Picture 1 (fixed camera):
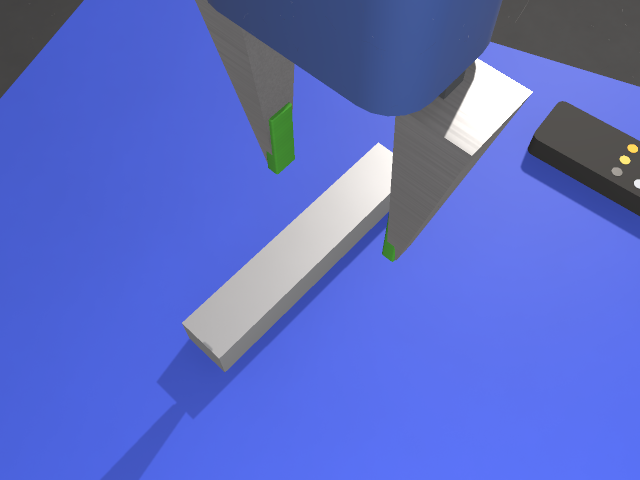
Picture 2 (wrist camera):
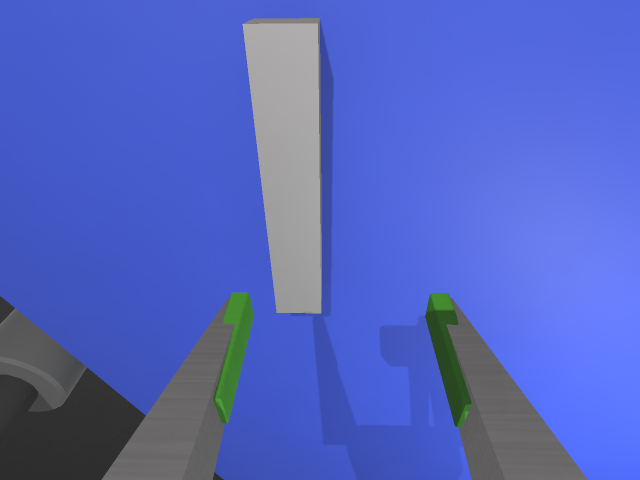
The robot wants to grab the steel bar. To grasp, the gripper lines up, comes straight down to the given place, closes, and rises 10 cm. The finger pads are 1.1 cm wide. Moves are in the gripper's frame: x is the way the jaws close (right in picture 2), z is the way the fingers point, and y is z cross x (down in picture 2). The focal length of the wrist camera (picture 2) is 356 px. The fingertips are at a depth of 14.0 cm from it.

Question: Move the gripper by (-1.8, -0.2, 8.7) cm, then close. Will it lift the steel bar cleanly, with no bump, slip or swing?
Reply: Yes.

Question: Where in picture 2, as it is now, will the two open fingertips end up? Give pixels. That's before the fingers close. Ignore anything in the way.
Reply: (249, 194) and (365, 193)

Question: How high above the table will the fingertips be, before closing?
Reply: 1.1 cm
